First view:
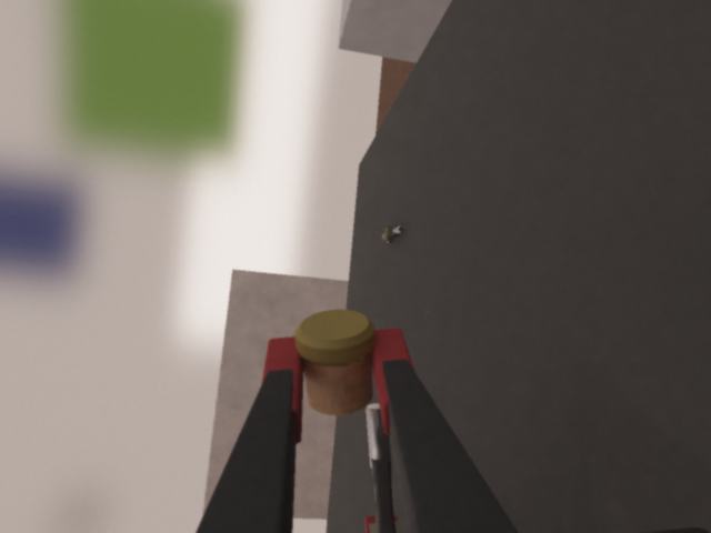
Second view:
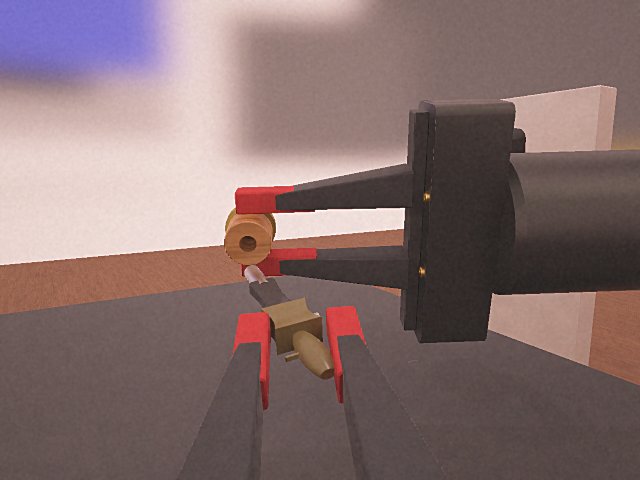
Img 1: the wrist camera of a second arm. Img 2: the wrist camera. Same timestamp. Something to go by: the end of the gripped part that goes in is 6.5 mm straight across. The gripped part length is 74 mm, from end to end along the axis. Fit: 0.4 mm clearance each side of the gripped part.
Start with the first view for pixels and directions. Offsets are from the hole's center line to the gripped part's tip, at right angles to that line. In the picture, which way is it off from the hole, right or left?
right
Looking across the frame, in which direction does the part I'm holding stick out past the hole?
To the right.
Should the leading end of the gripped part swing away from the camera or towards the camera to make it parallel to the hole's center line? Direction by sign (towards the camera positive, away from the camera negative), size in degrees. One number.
+20
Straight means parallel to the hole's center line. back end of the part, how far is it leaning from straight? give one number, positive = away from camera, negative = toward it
-20°
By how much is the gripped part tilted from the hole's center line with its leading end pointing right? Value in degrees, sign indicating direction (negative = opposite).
-1
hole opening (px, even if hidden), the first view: (340, 395)
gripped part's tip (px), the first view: (376, 406)
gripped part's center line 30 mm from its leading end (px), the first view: (384, 505)
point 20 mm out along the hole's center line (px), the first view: (344, 450)
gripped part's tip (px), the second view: (251, 271)
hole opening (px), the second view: (247, 244)
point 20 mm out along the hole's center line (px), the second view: (244, 263)
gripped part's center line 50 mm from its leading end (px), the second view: (296, 330)
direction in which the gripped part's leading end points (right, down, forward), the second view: [-0.42, -0.32, 0.85]
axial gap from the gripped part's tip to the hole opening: 4.2 mm
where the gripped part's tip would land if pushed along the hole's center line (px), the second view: (251, 267)
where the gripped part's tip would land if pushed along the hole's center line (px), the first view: (375, 394)
